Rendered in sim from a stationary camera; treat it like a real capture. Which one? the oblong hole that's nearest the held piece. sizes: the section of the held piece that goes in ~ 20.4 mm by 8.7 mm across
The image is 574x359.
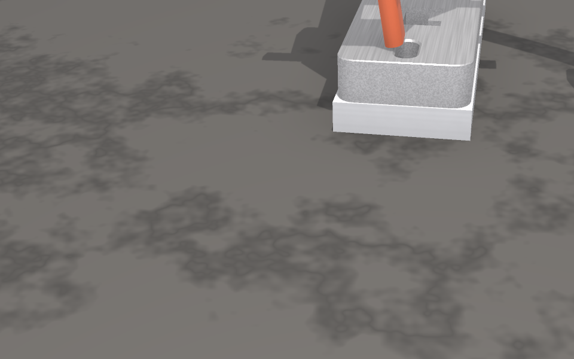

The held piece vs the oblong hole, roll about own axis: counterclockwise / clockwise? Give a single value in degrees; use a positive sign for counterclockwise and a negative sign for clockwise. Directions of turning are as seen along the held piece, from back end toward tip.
2
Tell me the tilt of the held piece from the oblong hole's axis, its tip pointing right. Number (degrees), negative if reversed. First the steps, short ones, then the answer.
Tip at [395, 39]
10 mm back along its center line: [392, 20]
If it were straight, that would be at [395, 19]
The difference has a component of 3.4 px left
At about 2.12 px/mm, that's 3.4 / 2.12 = 1.6 mm
Its back end leans asin(1.6 / 10) = 9° that way, so its tip points right
So: 9
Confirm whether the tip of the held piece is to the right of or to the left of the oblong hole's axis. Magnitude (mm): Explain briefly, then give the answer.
Tip at [395, 39], oblong hole at [407, 48]
Gap along the axis ≈ 1.9 mm
Pushed straight in, it lands at [395, 43]
Its miss has a component of 12.3 px left
Scale that way ≈ 2.11 px/mm
Offset = 12.3 / 2.11 = 5.8 mm
So: left, 5.8 mm
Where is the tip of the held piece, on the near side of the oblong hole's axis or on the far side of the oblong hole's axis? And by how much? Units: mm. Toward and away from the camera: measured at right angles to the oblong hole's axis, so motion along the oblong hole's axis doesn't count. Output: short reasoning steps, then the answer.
Tip at [395, 39], oblong hole at [407, 48]
Gap along the axis ≈ 1.9 mm
Pushed straight in, it lands at [395, 43]
Its miss has a component of 5.1 px to the far side
Scale that way ≈ 0.79 px/mm
Offset = 5.1 / 0.79 = 6.5 mm
So: far side, 6.5 mm
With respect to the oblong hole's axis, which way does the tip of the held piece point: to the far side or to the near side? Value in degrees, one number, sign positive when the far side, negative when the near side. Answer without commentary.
-1
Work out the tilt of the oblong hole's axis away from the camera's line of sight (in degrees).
68°
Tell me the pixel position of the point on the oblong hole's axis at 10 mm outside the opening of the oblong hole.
[407, 28]
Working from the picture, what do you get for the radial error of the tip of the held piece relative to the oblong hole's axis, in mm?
8.7 mm
